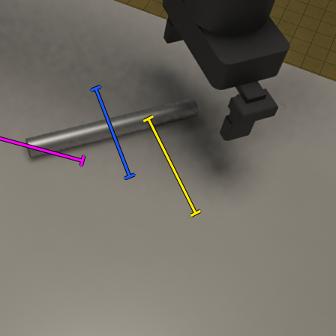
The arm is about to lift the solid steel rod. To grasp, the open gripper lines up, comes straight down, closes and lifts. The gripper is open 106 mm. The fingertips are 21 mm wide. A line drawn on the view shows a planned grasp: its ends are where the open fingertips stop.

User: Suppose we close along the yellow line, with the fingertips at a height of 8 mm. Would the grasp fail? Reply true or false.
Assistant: true
